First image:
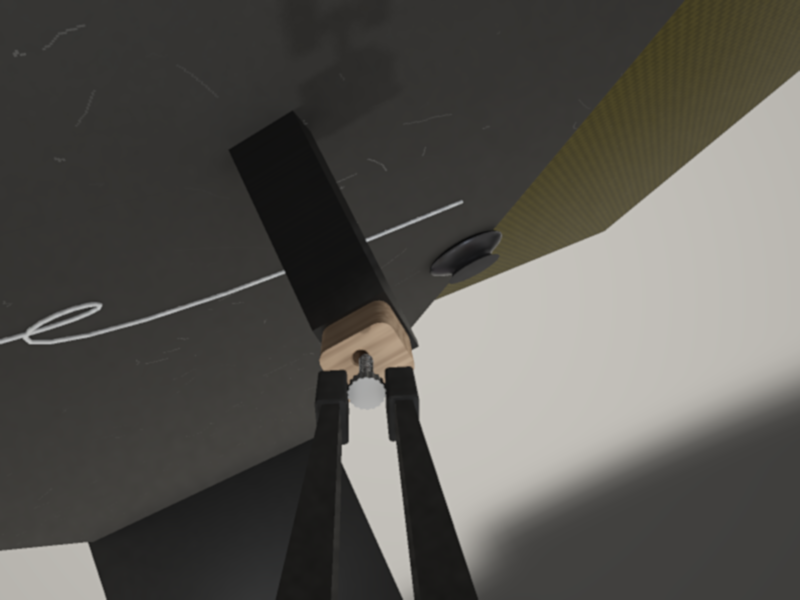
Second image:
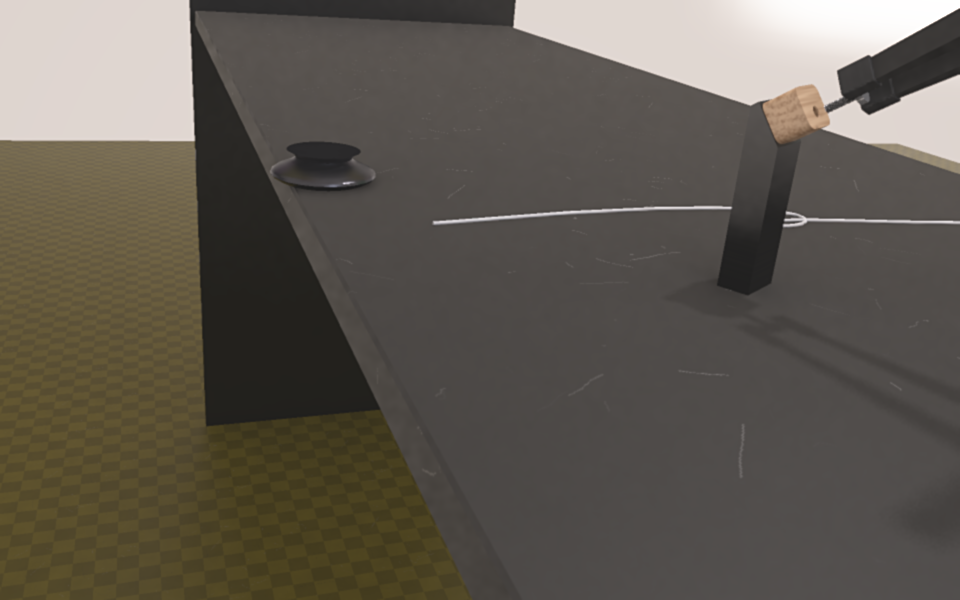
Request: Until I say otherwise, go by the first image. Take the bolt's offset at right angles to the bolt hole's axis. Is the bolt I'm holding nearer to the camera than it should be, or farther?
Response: It's nearer than it should be.
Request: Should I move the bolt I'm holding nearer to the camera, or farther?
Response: I should move it farther.
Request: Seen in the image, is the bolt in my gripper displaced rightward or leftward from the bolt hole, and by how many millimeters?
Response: Rightward, 1.9 mm
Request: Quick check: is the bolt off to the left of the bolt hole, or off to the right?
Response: It's off to the right.
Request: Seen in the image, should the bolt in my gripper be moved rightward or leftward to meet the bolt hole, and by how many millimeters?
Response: Leftward, 1.9 mm
